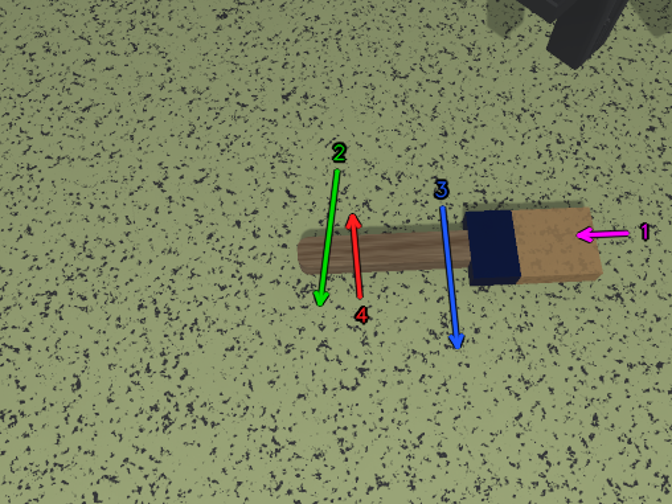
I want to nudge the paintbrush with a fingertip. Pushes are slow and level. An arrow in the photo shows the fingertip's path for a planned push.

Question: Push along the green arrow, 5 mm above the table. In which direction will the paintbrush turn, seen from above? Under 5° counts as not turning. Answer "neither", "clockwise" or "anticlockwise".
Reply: anticlockwise
